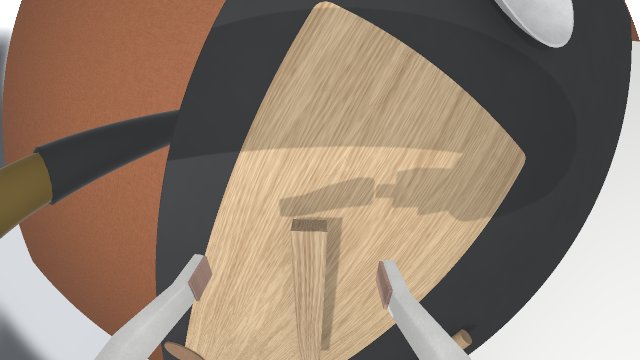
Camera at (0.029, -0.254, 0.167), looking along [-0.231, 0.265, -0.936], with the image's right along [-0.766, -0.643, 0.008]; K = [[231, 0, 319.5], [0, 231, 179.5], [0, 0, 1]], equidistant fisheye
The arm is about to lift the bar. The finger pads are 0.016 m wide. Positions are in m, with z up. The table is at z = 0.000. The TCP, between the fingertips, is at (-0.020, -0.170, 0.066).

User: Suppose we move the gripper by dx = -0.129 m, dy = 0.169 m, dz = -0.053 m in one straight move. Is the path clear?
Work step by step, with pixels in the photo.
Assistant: Path of the gripper's tip: (290, 271) to (299, 352)
Height above the table: 0.066 m to 0.013 m
Nothing is in the way.
Answer: Yes.

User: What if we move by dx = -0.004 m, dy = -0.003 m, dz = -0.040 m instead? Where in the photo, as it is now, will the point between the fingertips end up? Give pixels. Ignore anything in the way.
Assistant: (302, 235)

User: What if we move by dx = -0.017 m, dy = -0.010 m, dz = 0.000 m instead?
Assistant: (323, 276)

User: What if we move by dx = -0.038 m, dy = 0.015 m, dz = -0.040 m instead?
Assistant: (322, 270)

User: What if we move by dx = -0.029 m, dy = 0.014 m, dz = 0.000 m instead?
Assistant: (313, 302)

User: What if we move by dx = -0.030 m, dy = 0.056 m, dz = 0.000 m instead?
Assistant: (279, 326)

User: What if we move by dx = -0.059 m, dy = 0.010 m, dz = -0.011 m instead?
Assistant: (348, 303)

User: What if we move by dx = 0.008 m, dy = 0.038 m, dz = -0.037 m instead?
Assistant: (259, 260)
